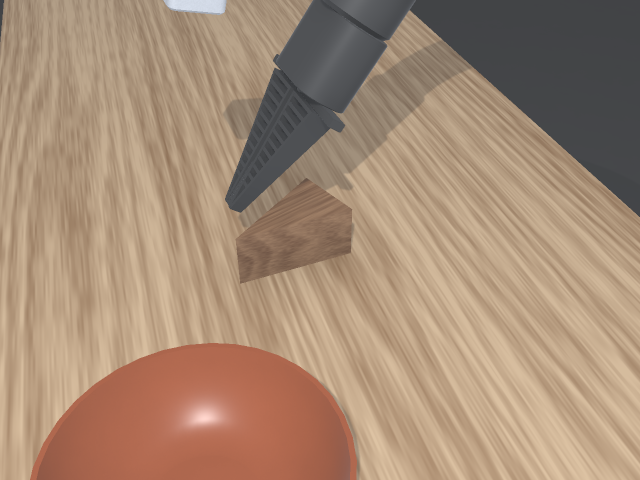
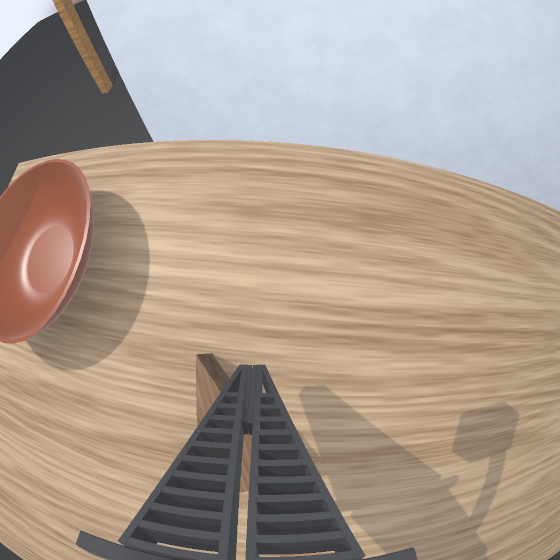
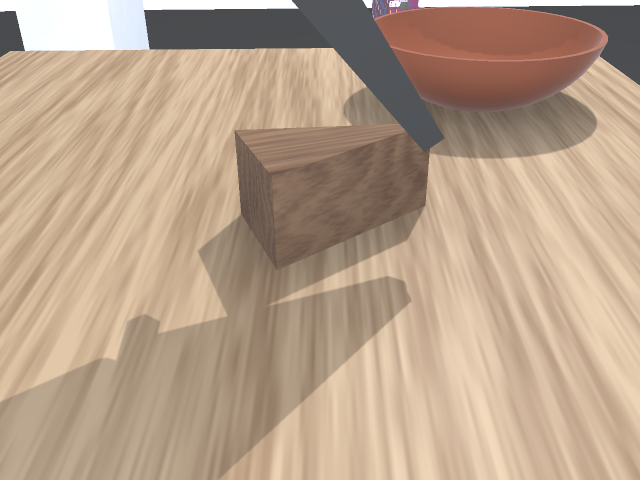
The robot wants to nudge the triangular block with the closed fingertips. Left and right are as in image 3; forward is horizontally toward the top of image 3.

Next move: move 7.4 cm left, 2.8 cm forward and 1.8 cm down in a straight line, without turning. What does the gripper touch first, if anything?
The triangular block
